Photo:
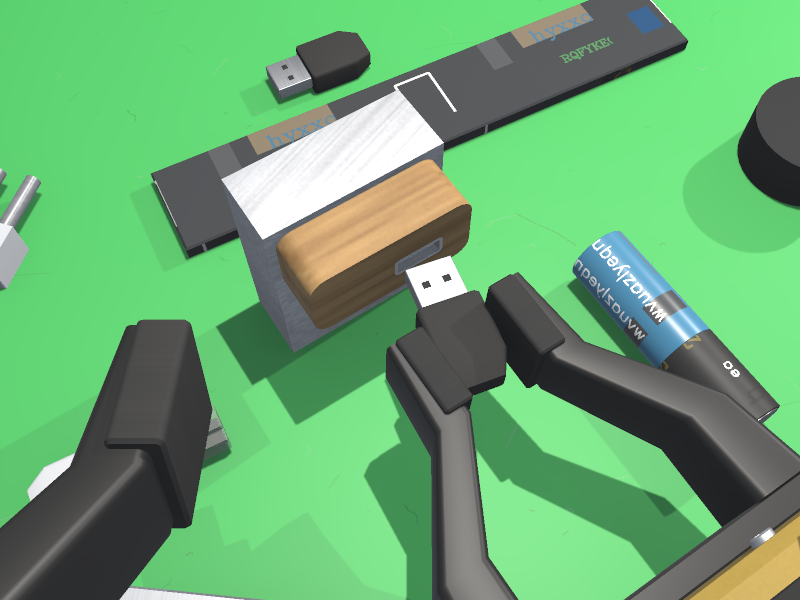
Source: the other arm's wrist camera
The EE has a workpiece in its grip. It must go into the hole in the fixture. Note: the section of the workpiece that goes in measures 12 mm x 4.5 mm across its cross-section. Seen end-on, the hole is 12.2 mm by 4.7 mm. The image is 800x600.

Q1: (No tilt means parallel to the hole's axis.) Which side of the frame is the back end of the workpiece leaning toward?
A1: Left
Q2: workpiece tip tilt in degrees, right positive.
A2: 11
